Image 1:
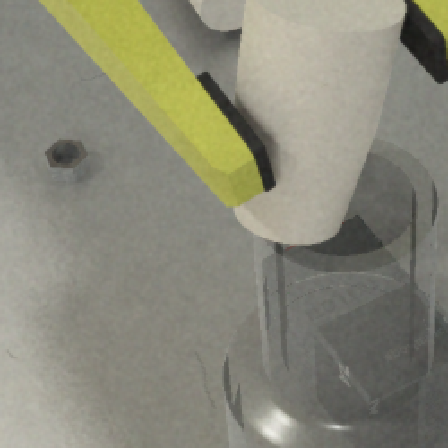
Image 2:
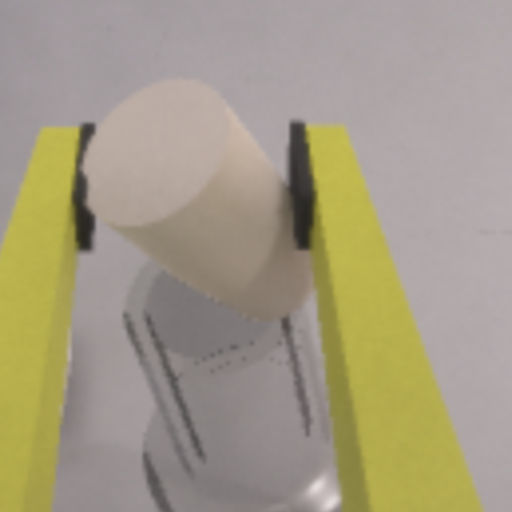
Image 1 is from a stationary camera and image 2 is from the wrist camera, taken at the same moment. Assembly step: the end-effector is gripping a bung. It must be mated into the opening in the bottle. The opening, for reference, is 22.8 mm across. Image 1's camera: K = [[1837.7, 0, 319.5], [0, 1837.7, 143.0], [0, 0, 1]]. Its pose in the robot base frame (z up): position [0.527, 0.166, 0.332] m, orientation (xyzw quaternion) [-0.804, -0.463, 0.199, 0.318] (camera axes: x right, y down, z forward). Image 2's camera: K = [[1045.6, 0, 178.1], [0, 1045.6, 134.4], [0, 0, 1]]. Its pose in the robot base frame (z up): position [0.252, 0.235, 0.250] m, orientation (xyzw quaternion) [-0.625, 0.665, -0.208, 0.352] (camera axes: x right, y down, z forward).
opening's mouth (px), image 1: [344, 201]
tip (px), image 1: [287, 214]
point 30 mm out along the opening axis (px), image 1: [341, 63]
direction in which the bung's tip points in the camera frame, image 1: [-0.16, 0.86, 0.48]
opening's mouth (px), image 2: [212, 299]
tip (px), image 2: [273, 272]
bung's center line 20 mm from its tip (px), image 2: [214, 212]
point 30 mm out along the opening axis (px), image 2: [173, 171]
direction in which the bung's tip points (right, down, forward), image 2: [0.49, 0.53, 0.69]
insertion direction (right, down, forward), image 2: [0.21, 0.72, 0.67]
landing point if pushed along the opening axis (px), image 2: [276, 287]
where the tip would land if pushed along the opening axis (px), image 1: [288, 231]

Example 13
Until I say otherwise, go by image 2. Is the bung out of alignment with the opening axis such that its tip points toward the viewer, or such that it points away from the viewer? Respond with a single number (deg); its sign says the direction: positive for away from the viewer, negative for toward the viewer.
6

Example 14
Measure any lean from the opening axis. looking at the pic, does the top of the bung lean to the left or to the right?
left

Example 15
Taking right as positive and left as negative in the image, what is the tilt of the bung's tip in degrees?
19°

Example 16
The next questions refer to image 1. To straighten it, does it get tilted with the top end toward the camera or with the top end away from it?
Top toward

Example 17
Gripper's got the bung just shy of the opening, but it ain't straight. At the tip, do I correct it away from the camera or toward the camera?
Away
